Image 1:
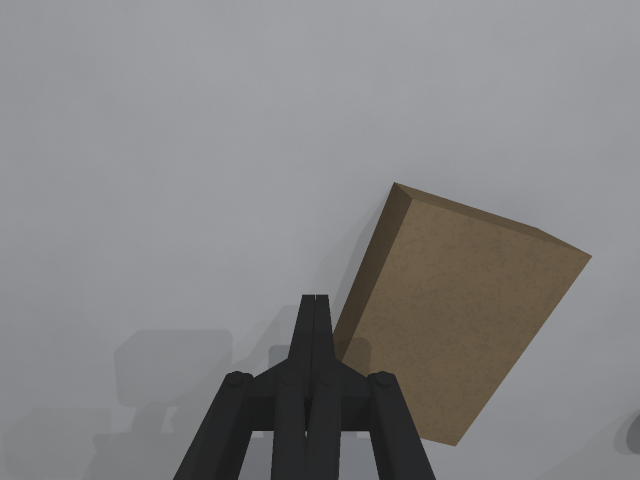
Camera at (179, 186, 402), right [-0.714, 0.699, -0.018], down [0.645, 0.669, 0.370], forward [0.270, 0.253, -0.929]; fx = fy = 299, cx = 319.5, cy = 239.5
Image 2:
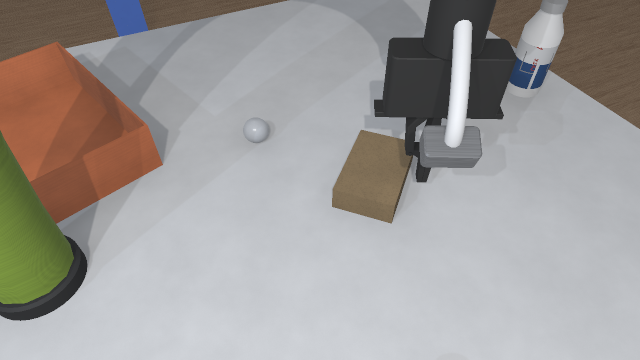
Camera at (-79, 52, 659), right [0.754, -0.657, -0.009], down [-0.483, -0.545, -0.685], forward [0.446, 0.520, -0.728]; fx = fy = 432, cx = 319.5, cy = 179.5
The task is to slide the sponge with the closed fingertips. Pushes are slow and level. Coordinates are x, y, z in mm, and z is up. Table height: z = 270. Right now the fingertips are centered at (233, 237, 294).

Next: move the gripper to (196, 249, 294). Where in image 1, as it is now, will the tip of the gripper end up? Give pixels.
(401, 271)

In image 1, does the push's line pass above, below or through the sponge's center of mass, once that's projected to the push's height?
Above it

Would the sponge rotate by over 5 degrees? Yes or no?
Yes

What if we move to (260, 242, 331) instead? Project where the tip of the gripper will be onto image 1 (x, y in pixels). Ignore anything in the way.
(266, 426)
